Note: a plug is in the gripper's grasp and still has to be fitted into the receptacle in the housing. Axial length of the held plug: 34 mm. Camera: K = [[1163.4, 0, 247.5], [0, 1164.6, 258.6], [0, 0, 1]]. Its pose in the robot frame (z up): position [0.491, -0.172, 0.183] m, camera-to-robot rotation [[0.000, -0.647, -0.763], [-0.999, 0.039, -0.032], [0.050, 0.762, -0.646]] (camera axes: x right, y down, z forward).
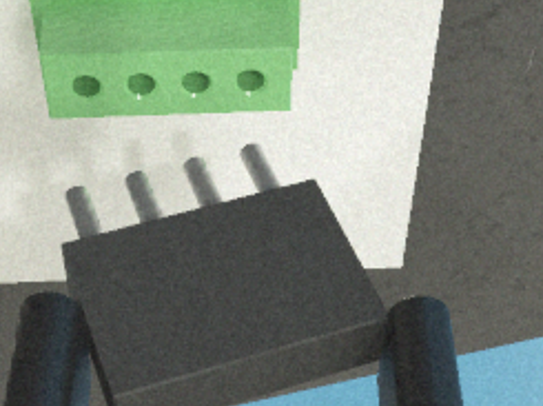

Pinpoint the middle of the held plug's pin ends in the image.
[164, 172]
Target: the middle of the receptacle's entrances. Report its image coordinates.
[168, 85]
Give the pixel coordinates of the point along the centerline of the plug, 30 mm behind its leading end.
[242, 349]
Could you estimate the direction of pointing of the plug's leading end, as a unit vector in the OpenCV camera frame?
[-0.34, -0.73, 0.59]
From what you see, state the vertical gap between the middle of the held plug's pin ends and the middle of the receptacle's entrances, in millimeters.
21.3 mm
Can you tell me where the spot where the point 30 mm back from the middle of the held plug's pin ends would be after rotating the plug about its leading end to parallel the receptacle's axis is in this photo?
[166, 358]
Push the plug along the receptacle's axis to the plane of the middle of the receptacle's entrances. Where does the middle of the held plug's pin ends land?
[164, 66]
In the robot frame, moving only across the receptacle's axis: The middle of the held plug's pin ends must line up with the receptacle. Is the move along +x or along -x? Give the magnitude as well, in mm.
-x, 3.6 mm
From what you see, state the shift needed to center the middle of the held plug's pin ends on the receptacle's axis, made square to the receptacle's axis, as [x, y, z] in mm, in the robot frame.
[-3.6, -0.4, 0.0]
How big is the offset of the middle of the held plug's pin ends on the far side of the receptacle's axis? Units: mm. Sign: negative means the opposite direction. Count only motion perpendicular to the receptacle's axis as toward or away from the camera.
-3.6
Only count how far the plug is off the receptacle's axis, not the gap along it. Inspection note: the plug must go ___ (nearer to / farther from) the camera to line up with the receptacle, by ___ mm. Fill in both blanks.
Farther from, 3.6 mm
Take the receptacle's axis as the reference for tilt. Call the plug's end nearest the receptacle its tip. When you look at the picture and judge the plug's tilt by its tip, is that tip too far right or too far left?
The tip is too far left.
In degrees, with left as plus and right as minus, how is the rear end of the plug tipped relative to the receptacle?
-17°
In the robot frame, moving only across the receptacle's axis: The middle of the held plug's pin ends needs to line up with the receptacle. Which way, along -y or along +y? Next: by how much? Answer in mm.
-y, 0.4 mm
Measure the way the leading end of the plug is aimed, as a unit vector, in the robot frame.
[0.03, 0.30, -0.95]
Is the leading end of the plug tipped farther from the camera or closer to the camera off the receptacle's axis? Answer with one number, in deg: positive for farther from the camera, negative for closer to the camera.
-1
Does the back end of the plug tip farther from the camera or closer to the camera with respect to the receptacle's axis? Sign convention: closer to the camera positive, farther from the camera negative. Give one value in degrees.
-1
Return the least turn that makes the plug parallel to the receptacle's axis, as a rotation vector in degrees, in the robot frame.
[-17, 2, 0]
